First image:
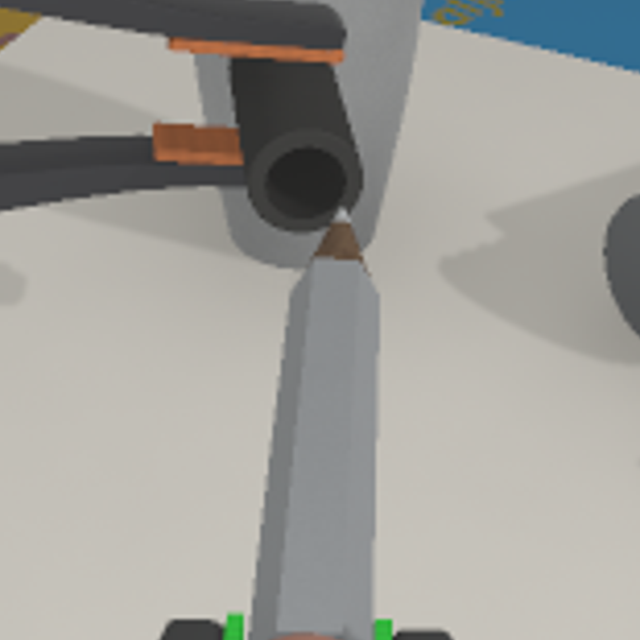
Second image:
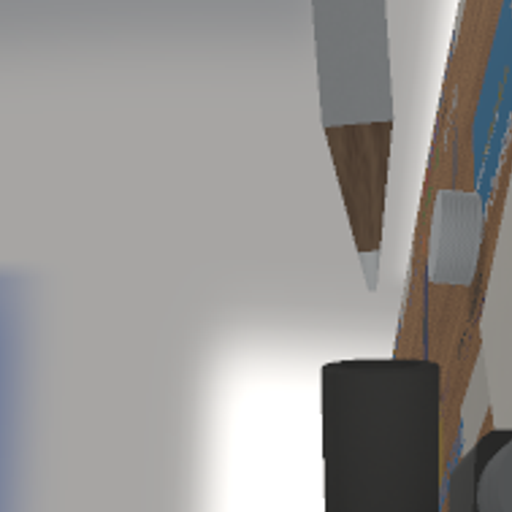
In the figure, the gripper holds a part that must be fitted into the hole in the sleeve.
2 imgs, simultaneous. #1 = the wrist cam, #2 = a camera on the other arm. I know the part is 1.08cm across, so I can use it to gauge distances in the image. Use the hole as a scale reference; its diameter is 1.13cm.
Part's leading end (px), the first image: [342, 212]
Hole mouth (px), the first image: [305, 183]
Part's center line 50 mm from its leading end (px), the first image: [326, 410]
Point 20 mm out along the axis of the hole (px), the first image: [323, 258]
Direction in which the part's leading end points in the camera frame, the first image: [-0.06, -0.53, 0.85]
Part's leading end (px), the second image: [372, 291]
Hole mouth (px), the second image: [380, 364]
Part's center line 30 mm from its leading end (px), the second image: [354, 77]
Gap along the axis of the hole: 10.0 mm
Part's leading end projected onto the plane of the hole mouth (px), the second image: [372, 361]
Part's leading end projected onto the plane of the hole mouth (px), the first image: [332, 176]
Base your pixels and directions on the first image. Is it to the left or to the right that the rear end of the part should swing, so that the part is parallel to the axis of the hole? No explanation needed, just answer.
Right
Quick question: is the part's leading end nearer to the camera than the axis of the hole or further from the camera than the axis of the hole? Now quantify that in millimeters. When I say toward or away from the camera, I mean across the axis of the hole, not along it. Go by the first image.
0.0 mm
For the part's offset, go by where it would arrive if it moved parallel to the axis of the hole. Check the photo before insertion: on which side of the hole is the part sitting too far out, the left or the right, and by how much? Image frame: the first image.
The right, 3.9 mm
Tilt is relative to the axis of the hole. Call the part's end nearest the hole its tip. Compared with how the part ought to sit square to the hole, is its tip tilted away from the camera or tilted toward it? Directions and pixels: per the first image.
Away from the camera
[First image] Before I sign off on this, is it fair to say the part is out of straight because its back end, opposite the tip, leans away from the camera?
No
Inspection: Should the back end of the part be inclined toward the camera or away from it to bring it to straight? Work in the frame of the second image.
The back end should be inclined 10° away from the camera.
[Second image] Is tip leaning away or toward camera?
away
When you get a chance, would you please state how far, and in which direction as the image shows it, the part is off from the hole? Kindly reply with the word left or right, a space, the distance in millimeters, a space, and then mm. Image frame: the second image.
left 1.0 mm
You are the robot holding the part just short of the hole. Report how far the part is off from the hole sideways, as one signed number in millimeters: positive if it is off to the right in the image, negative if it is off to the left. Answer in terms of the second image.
-1.0 mm
